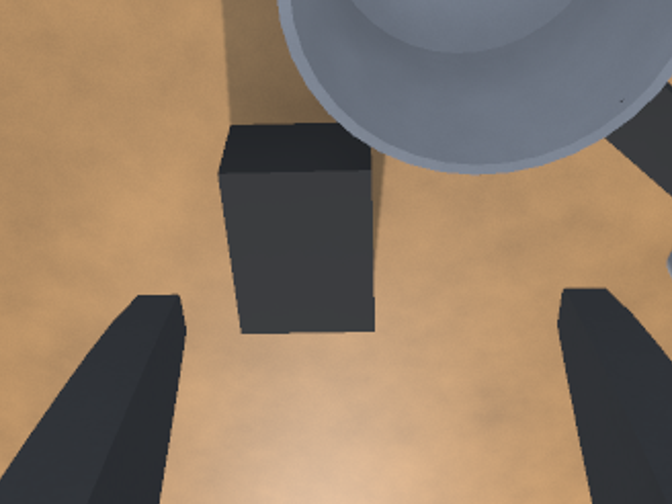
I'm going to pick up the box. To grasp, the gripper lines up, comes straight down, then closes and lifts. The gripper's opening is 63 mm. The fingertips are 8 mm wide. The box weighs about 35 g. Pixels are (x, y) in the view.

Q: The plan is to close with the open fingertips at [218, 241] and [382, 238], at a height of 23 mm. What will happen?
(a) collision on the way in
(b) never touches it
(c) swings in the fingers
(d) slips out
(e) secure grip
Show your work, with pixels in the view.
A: Way in: clear.
The fingers overlap it by 12 mm from their tips.
Width at the pads: 53 mm
Once gripped, the pads press on it head-on.
Weight: about 35 g
Center of mass: [304, 230], 2 mm horizontally from the middle of where it's gripped
The pads can hold that.
Answer: e
